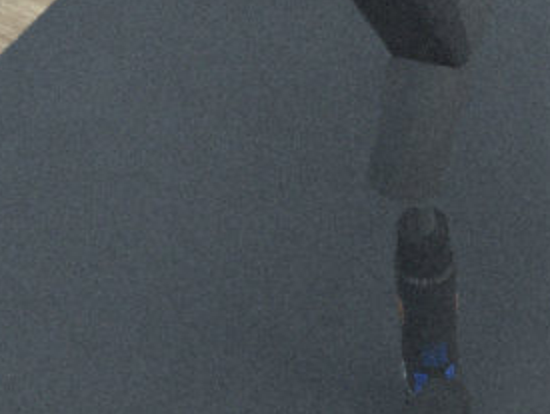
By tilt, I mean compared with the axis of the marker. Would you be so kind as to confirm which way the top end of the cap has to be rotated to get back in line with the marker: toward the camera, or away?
Toward
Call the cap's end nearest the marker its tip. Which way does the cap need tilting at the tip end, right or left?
Right
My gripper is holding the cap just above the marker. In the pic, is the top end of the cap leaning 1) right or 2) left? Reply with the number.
1
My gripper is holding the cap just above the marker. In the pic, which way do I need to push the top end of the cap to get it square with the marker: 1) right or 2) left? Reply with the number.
2
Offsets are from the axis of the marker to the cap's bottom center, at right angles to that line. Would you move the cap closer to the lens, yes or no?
No
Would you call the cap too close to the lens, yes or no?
Yes
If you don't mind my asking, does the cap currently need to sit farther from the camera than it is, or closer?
farther
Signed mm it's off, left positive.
3.0 mm
